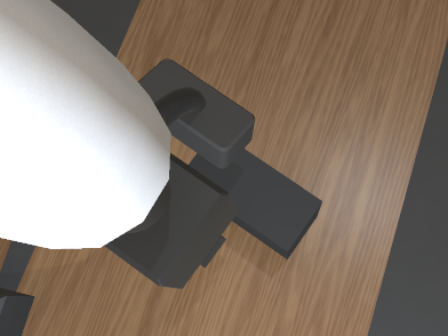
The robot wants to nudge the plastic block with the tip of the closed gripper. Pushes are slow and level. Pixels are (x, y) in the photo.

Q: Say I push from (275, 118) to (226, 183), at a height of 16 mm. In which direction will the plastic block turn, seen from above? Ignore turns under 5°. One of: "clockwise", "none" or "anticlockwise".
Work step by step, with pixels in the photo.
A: In the photo, it goes mostly down.
The center of mass is at (253, 198). Projected to the push's height, it's at (254, 202).
The push's line passes left of the center of mass.
Pushing down, left of the center of mass, turns it counterclockwise.
Answer: anticlockwise
